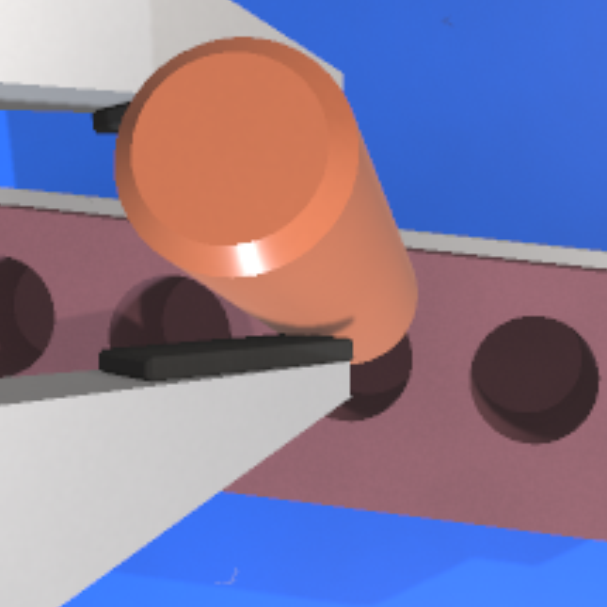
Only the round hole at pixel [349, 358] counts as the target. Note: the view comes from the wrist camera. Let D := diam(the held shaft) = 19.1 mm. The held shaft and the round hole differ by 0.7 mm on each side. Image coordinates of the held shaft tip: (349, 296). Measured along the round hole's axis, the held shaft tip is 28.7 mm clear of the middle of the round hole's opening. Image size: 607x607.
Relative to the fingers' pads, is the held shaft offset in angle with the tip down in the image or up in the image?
down
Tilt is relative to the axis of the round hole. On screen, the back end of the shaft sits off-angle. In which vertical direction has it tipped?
Up
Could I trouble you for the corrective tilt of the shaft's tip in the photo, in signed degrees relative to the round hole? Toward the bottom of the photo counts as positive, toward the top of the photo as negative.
-12°
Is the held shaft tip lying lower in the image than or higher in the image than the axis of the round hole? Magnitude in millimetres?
higher, 11.7 mm
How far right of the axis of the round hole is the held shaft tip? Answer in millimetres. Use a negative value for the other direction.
3.3
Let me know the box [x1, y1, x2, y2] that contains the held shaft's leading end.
[294, 242, 403, 351]
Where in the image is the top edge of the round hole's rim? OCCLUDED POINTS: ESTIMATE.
(349, 294)
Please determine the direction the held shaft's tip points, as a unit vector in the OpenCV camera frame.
[0.10, 0.20, 0.97]
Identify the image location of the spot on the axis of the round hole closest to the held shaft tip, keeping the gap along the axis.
(325, 381)
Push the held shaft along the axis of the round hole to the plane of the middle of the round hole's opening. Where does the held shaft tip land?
(369, 286)
